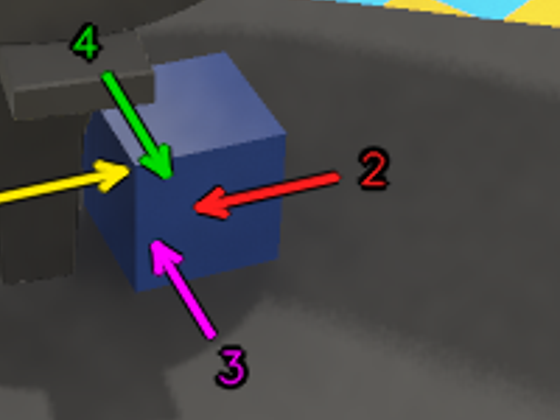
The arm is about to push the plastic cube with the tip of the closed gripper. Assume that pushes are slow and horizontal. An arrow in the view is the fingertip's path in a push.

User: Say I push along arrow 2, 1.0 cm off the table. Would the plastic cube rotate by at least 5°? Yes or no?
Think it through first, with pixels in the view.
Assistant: The push goes from (335, 177) to (200, 207).
In the view, it goes mostly left.
The center of mass is at (180, 170). Projected to the push's height, it's at (180, 191).
The push's line passes below the center of mass.
Pushing left, below the center of mass, turns it clockwise.
Answer: Yes
